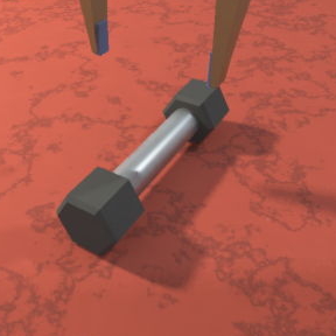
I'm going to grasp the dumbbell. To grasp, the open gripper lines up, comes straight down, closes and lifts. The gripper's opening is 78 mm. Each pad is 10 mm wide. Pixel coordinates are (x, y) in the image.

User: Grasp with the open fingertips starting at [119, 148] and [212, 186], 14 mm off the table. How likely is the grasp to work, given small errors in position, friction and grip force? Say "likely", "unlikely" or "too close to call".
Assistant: likely
